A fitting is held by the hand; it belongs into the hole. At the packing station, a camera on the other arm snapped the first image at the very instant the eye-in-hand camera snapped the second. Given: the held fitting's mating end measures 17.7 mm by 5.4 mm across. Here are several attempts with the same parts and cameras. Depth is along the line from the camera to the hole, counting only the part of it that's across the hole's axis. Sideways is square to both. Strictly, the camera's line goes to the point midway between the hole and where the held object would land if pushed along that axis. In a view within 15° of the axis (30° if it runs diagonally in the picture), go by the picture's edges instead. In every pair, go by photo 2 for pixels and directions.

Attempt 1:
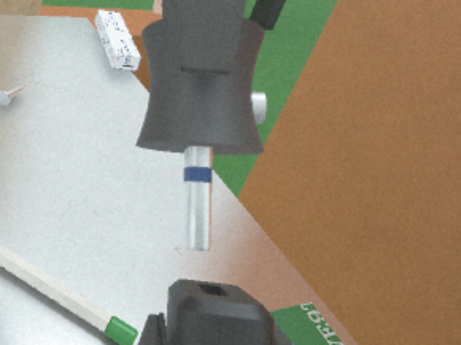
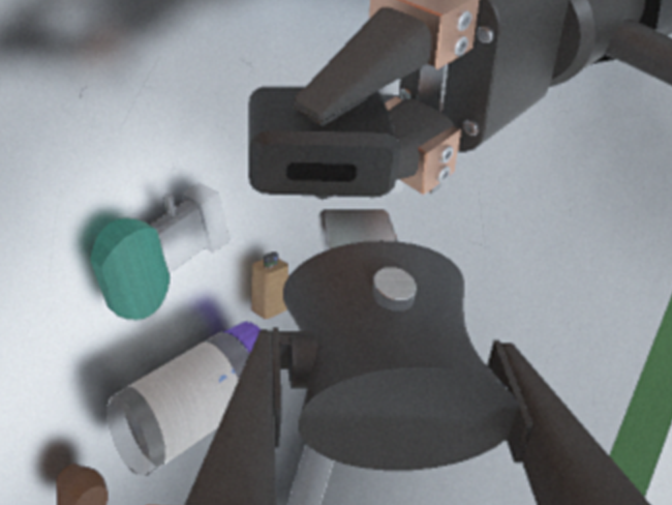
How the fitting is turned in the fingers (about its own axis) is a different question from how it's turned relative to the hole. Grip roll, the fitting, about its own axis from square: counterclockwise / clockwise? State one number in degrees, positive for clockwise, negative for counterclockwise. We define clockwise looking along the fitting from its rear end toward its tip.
0.1

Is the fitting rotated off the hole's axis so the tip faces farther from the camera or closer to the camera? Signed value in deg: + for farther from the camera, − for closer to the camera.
-2.1

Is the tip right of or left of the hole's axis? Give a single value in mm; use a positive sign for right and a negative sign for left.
5.5

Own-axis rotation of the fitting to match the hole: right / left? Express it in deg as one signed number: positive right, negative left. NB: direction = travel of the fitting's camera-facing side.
0.0

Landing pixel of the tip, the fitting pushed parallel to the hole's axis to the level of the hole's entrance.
(346, 190)

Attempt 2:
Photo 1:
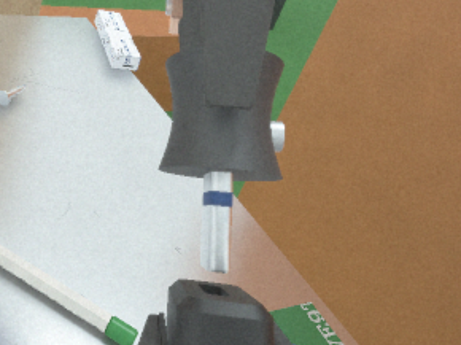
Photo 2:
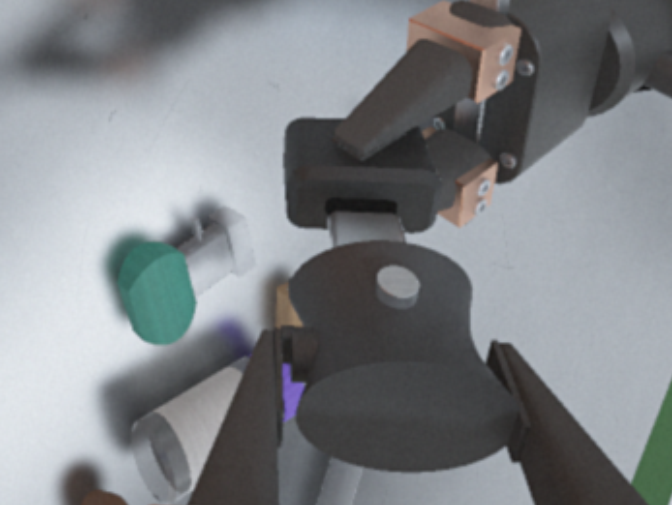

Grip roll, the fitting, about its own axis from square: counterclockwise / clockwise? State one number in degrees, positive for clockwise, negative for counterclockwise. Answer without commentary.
0.0

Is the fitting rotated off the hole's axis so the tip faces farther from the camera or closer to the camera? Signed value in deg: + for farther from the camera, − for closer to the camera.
0.0

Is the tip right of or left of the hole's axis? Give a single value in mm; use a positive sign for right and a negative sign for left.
0.0

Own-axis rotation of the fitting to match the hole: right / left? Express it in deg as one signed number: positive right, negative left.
0.0

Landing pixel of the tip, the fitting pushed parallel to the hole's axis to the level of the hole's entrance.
(360, 207)

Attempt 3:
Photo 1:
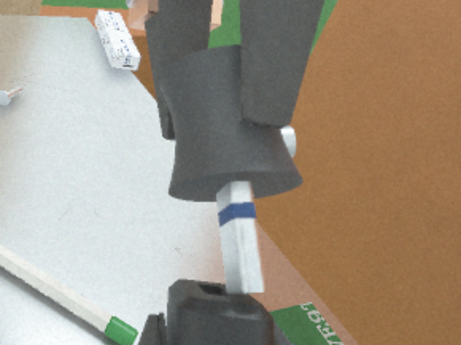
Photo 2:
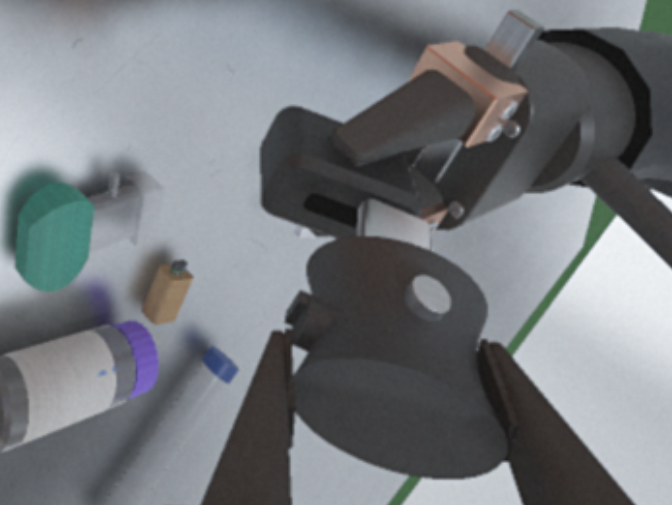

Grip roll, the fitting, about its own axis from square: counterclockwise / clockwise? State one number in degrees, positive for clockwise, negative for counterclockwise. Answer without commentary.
18.8

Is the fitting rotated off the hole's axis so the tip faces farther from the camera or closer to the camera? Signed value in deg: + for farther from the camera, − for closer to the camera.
-1.1

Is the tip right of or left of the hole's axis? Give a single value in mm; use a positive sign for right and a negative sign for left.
13.0

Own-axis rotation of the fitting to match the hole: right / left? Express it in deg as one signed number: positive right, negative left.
2.6

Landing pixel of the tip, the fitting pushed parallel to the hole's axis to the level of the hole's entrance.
(393, 212)

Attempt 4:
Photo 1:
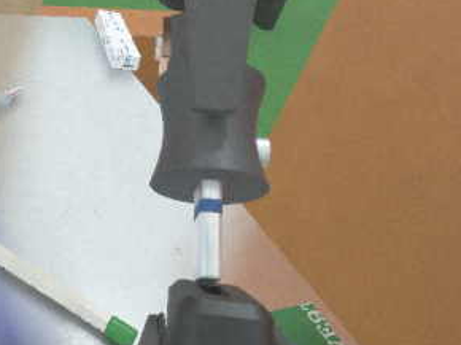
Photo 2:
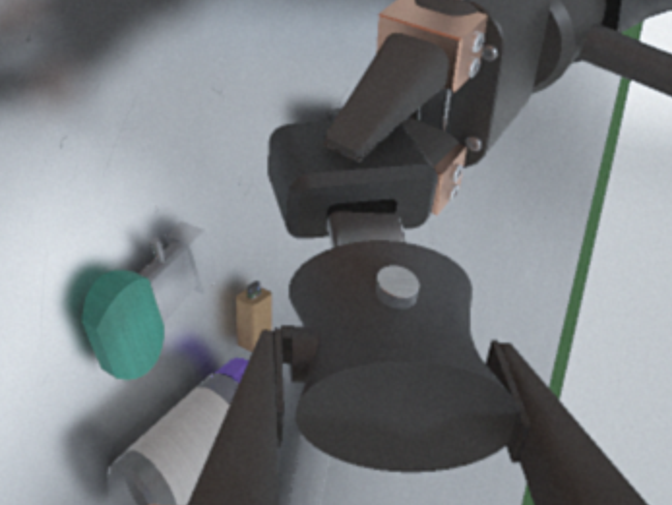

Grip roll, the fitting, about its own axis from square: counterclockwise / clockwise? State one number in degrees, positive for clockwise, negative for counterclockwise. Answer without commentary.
0.0

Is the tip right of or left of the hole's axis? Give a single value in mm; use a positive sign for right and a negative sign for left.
-0.8

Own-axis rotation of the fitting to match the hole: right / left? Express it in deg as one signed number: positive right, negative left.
0.0

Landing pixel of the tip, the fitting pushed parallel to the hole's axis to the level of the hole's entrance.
(361, 216)
